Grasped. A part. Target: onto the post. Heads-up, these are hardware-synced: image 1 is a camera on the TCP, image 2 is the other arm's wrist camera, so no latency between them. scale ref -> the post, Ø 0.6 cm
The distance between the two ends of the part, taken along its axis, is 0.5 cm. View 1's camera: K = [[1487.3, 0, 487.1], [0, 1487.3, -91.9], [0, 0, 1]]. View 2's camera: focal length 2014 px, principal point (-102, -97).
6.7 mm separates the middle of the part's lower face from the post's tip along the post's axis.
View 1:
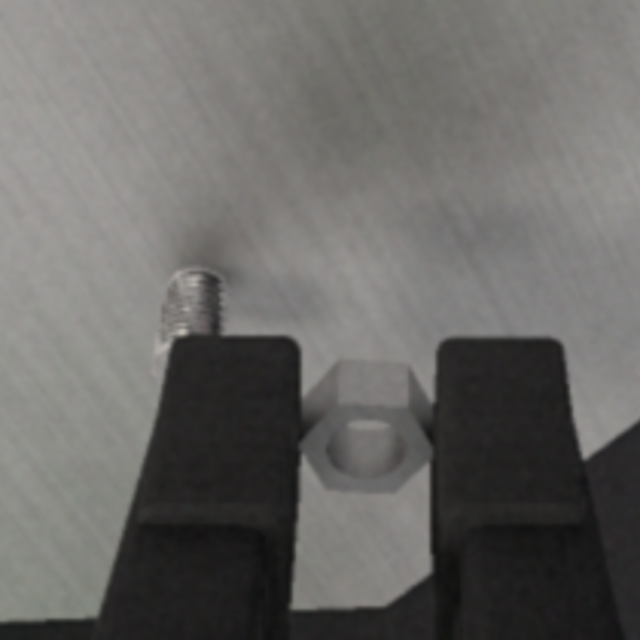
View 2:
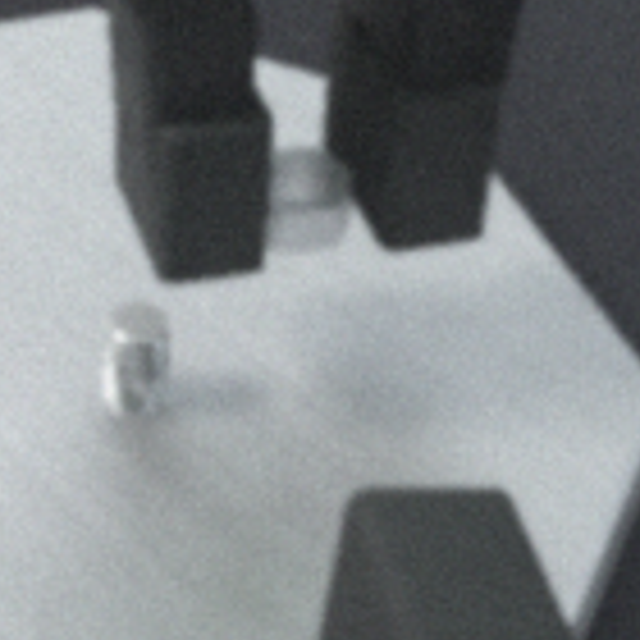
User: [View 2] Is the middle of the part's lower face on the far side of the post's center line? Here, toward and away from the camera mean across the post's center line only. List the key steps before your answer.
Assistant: View 2: leading end at (294, 221), post at (138, 320)
View 1: leading end at (368, 401), post at (185, 367)
Let g be the gap along the axis, d the offset away from view 2's camera, and s the offset to the right in view 2
s ≈ 14.1 mm
In view 2 it looks 9.9 mm out along the axis: 0.74 g + 0.67 d - 0.03 s = 9.9
In view 1 it looks 0.8 mm out along the axis: 0.7 g - 0.7 d + 0.12 s = 0.8
Solving: g = 6.7 mm, d = 8.0 mm
Answer: yes

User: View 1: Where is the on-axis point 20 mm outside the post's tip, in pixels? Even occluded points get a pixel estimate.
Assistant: (150, 562)

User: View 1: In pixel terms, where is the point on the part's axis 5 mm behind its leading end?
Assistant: (366, 448)

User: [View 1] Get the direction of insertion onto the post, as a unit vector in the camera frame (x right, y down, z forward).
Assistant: [-0.05, -0.45, 0.89]

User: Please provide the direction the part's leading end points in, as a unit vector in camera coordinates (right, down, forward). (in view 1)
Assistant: [-0.05, -0.45, 0.89]

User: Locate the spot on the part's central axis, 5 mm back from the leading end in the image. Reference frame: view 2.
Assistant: (297, 179)

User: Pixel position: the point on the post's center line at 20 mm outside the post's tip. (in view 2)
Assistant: (142, 150)

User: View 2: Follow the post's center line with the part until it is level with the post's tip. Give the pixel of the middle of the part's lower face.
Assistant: (290, 276)

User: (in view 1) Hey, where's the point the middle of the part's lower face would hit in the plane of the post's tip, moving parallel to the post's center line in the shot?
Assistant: (369, 343)
